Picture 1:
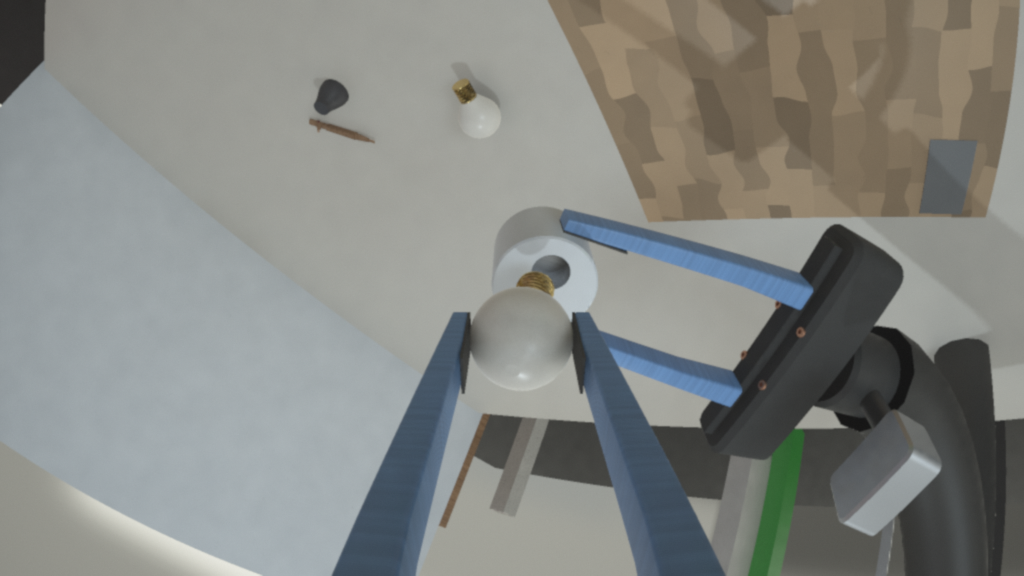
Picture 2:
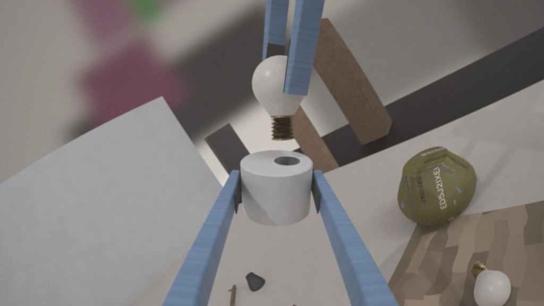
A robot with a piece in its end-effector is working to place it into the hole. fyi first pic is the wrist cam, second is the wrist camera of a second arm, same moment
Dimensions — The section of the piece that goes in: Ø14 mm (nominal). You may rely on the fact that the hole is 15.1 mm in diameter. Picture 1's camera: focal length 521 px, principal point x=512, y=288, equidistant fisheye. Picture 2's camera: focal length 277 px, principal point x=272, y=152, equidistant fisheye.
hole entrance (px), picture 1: x=550, y=272
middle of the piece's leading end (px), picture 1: x=535, y=287
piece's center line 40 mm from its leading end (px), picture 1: x=517, y=353
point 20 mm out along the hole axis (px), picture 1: x=554, y=300
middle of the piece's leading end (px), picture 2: x=283, y=139
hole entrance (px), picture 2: x=287, y=160
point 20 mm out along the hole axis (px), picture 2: x=287, y=126
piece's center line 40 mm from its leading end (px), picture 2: x=279, y=70
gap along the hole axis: 11.1 mm
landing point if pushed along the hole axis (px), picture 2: x=282, y=157
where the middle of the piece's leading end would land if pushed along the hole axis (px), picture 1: x=534, y=272
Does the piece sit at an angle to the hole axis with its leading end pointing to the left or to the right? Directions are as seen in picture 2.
right
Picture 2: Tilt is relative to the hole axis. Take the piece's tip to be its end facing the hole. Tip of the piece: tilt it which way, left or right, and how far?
4° to the left
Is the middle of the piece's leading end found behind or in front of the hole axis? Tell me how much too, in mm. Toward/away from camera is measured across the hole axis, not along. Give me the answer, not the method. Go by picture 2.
behind, 5.7 mm
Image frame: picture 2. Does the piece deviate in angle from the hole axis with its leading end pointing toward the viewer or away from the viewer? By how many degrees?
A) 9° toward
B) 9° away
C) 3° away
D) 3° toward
A
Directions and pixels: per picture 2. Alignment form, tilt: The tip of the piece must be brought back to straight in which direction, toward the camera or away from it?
The tip must be brought back 9° away from the camera.
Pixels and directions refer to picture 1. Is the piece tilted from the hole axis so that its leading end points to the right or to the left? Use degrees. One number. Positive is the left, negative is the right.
-10
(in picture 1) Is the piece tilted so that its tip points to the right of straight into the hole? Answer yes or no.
yes
